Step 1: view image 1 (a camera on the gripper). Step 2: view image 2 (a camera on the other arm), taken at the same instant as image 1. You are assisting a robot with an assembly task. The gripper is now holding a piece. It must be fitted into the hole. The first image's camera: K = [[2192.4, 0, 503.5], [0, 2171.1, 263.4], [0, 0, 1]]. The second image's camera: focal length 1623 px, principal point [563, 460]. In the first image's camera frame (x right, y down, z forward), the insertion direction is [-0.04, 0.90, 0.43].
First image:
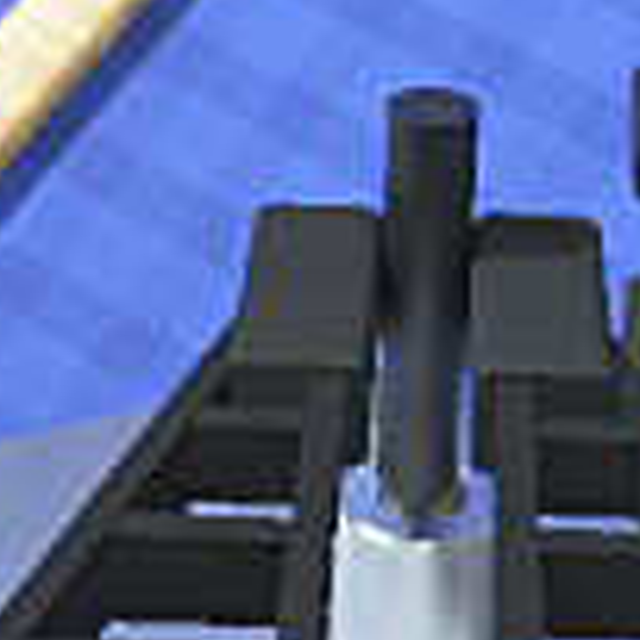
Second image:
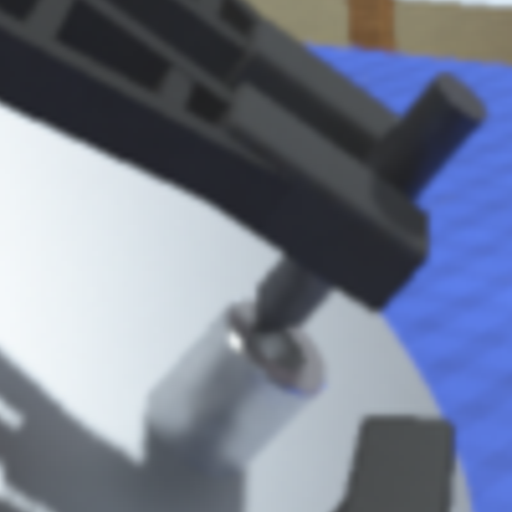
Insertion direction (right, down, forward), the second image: [-0.68, 0.60, 0.42]
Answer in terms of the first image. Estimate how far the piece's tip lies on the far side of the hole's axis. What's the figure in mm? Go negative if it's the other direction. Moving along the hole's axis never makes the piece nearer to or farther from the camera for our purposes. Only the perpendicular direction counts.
-2.4
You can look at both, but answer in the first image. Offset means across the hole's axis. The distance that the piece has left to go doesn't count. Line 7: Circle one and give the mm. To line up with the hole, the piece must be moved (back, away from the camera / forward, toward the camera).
Back, away from the camera, 2.4 mm
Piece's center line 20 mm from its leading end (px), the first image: [426, 266]
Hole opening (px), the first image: [423, 496]
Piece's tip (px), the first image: [415, 511]
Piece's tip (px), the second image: [261, 327]
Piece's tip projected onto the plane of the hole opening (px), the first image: [415, 513]
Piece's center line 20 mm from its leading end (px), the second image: [383, 187]
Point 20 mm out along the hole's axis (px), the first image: [430, 248]
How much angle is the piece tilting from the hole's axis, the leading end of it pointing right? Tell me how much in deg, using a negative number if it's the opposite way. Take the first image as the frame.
-1
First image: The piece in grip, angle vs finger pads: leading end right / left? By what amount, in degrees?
0°
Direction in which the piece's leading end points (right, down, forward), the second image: [-0.65, 0.62, 0.45]
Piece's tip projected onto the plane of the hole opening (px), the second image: [260, 329]
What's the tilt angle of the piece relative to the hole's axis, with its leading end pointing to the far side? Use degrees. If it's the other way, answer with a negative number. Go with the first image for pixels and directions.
3
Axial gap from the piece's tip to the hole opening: 0.2 mm
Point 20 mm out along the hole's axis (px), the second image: [409, 210]
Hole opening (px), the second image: [279, 345]
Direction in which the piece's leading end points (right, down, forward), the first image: [-0.05, 0.88, 0.47]
